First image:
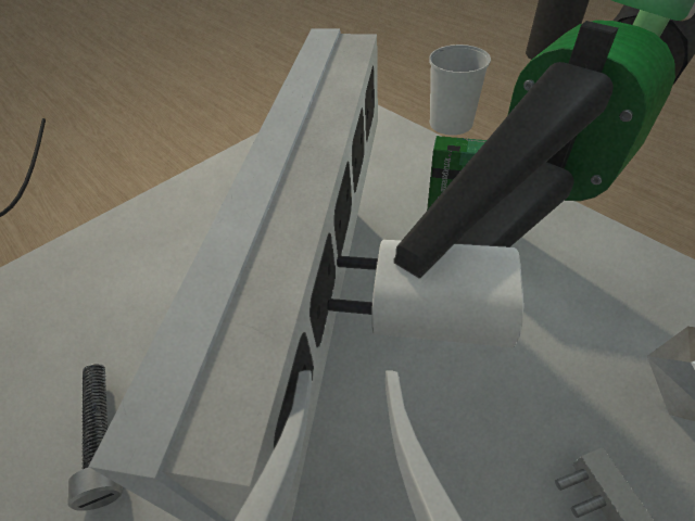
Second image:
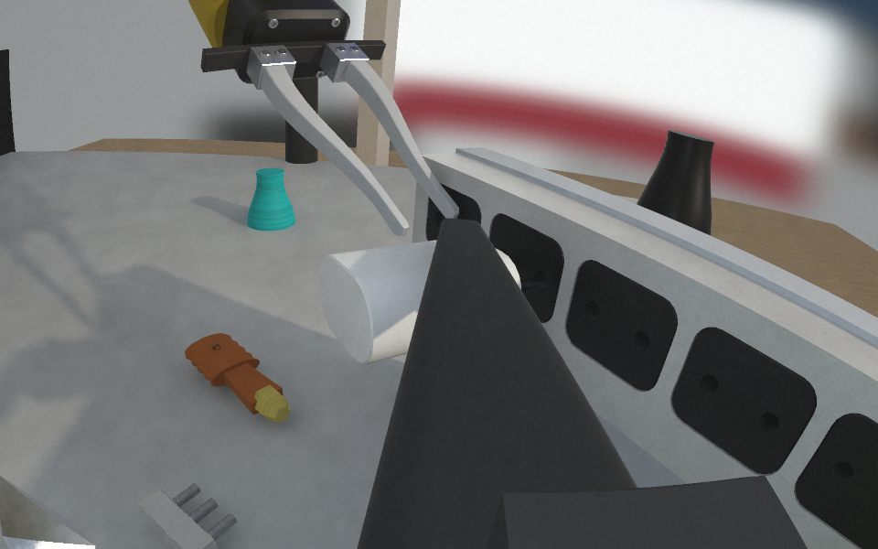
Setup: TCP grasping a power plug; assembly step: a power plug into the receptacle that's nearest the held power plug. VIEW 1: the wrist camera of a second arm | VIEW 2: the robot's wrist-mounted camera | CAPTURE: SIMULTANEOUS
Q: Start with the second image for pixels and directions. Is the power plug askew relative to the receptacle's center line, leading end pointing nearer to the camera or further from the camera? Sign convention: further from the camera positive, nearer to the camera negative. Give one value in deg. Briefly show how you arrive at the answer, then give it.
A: If it were straight, the power plug would be seen about 49° from end-on
It's seen about 48° from end-on
Its back end leans 49 - 48 = 1° nearer to the camera, so its leading end points further from the camera
=> 1
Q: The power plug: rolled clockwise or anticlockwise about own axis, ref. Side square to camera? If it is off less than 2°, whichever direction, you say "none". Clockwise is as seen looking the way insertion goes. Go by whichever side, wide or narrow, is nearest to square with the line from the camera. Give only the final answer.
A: Clockwise
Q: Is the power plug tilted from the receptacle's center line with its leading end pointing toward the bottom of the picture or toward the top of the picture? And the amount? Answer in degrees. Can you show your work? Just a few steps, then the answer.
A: Leading end at [522, 272]
50 mm back along its center line: [386, 299]
If it were straight, that would be at [385, 302]
The difference has a component of 2.5 px toward the top of the picture
At about 3.69 px/mm, that's 2.5 / 3.69 = 0.7 mm
Its back end leans asin(0.7 / 50) = 1° that way, so its leading end points toward the bottom of the picture
=> 1° down
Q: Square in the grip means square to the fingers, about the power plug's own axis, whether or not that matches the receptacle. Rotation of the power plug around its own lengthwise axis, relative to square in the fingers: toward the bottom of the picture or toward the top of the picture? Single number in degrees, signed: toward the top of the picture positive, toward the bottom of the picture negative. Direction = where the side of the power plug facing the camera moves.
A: 4
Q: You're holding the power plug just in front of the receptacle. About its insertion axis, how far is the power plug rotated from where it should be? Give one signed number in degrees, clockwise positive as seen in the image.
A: -4°
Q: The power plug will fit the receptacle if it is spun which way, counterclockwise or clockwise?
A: clockwise
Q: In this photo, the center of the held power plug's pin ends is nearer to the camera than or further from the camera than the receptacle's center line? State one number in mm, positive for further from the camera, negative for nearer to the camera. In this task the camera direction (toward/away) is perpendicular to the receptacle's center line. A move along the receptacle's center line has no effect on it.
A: -3.4
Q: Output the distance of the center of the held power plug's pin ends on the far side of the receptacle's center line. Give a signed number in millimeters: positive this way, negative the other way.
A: -3.4
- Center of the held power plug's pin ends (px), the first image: [333, 282]
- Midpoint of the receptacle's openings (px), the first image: [324, 290]
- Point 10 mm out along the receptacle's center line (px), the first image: [351, 292]
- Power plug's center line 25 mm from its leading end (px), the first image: [402, 287]
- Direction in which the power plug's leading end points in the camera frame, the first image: [-0.98, -0.07, 0.16]
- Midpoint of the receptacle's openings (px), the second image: [520, 266]
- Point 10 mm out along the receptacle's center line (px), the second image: [497, 271]
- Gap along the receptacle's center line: 2.5 mm
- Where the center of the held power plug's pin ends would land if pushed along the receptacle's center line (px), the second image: [528, 271]
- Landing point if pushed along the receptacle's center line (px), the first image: [326, 281]
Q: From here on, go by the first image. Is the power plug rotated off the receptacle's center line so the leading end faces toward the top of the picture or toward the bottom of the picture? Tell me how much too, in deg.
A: 1° down
